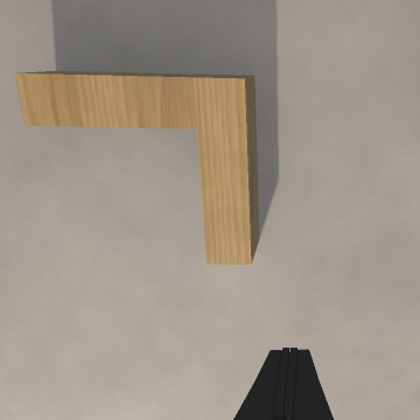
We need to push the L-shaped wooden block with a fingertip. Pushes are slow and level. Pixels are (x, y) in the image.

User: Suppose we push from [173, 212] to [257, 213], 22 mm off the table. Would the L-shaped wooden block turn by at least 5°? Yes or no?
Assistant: Yes
